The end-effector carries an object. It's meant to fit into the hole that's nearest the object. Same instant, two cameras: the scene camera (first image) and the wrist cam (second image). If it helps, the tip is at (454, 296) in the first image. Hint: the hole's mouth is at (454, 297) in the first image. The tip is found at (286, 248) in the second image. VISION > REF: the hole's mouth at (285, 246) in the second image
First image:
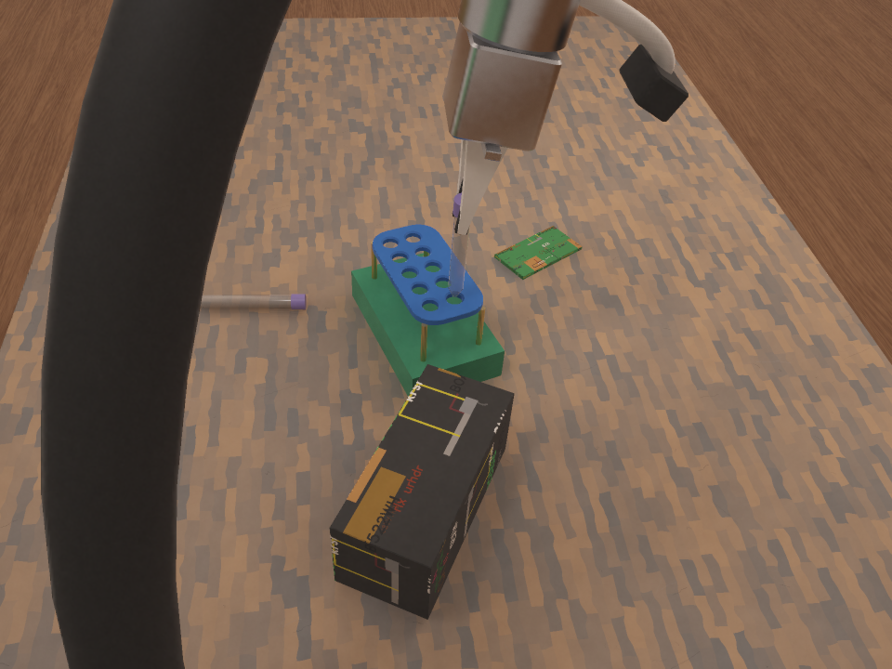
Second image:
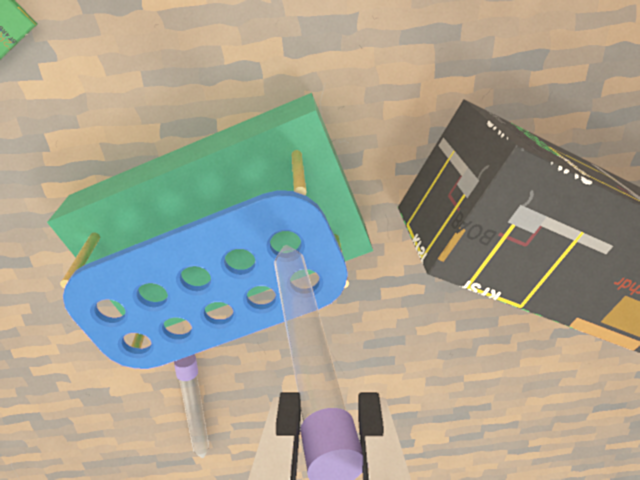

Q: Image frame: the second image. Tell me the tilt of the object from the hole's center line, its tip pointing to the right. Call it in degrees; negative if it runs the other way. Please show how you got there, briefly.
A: Tip at (286, 248)
50 mm back along its center line: (303, 325)
If it were straight, that would be at (288, 327)
The difference has a component of 15.3 px to the right
At about 2.95 px/mm, that's 15.3 / 2.95 = 5.2 mm
Its tail end leans asin(5.2 / 50) = 6° that way, so its tip points to the left
Final answer: -6
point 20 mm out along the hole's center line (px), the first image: (455, 279)
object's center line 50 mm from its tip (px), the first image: (458, 252)
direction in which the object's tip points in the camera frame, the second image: [-0.17, -0.50, 0.85]
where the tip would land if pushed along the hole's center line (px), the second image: (286, 246)
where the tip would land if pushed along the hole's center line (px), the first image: (454, 297)
